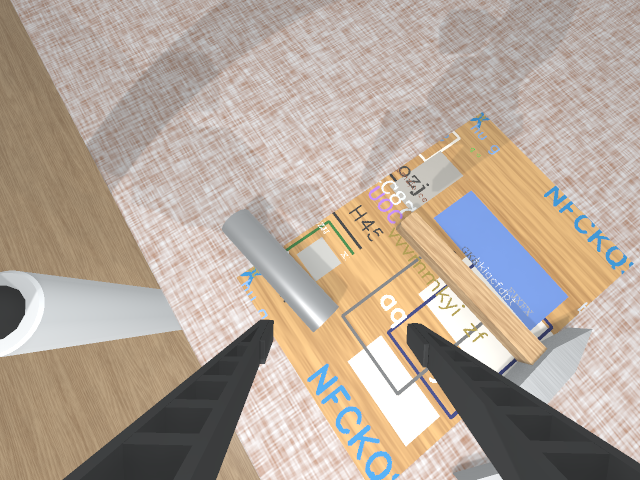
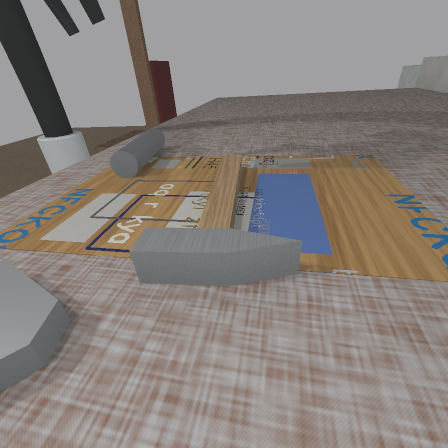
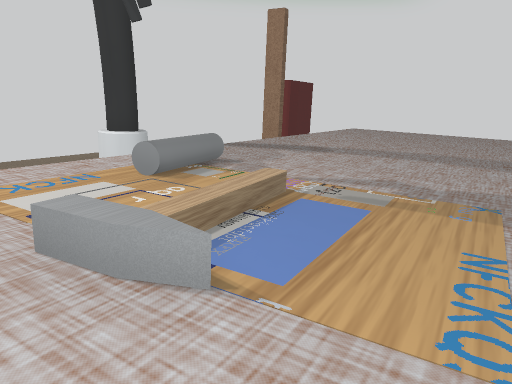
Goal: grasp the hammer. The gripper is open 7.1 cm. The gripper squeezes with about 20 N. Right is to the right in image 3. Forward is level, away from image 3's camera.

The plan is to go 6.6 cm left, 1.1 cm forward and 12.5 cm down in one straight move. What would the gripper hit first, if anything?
Nothing
